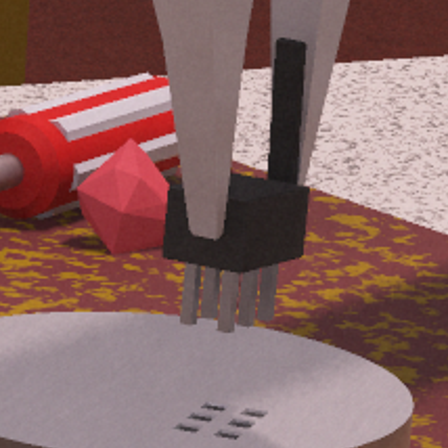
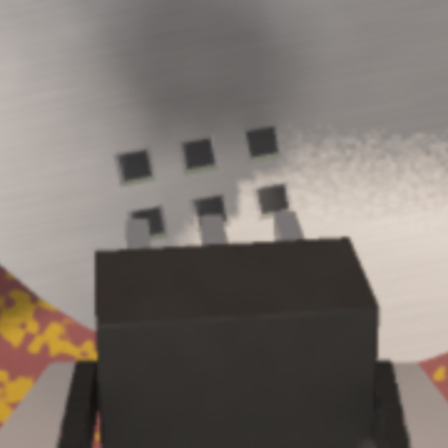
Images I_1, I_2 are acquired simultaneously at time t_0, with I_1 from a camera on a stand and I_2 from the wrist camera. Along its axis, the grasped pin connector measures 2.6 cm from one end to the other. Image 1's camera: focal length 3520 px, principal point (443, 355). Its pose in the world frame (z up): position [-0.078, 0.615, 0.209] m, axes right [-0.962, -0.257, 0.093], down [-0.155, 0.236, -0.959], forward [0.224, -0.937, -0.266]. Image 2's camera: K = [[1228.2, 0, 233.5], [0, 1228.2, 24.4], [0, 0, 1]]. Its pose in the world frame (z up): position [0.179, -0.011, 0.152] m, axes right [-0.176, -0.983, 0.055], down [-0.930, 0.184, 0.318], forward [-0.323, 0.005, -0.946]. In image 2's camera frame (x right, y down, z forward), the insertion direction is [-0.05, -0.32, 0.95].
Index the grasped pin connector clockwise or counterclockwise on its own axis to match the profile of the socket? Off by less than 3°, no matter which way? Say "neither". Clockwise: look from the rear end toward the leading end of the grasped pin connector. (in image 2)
counterclockwise
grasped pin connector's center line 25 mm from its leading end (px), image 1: (239, 192)
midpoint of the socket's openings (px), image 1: (221, 420)
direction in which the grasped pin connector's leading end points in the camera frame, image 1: [-0.11, 0.97, 0.21]
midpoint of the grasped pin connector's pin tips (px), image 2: (211, 258)
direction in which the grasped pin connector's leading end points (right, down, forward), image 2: [-0.11, -0.31, 0.95]
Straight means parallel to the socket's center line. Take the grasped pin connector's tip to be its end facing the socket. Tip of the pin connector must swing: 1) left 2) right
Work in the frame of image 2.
2
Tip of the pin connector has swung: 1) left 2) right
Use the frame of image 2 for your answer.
1
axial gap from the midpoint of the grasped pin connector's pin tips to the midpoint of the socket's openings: 19.5 mm
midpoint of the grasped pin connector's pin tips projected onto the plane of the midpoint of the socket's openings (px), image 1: (219, 419)
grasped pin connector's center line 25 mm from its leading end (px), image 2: (238, 393)
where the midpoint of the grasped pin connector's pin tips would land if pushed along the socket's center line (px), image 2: (205, 180)
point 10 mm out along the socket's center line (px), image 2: (207, 222)
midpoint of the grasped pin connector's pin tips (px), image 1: (226, 321)
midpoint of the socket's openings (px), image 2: (204, 184)
